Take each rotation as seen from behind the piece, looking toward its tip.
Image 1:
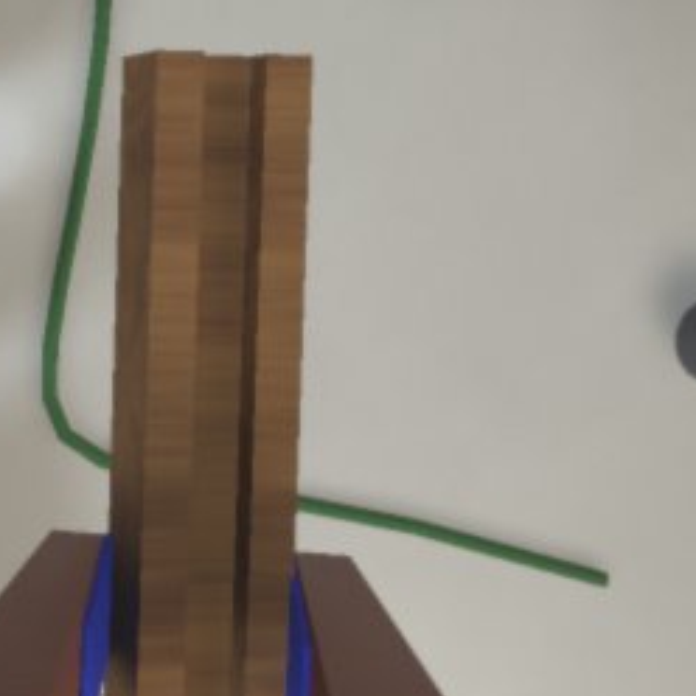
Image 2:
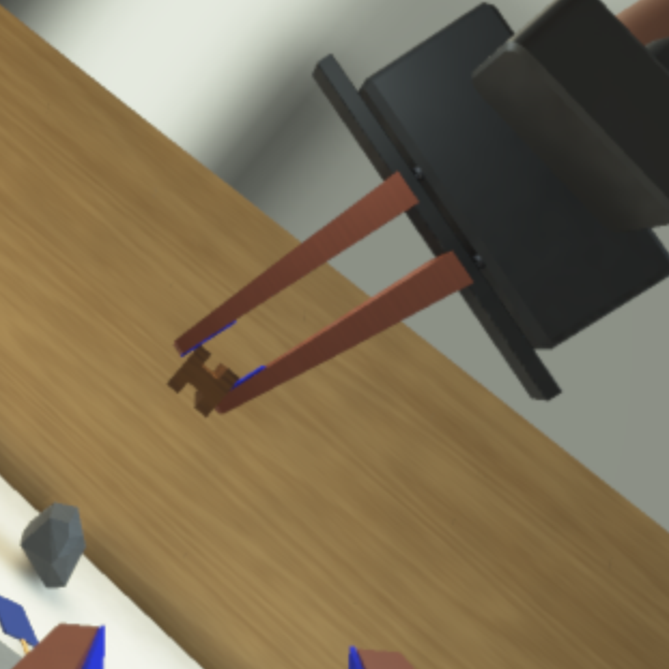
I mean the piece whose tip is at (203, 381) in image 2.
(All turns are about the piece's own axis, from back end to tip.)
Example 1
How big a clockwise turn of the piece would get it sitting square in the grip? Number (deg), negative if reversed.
-17

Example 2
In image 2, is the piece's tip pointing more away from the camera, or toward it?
Toward
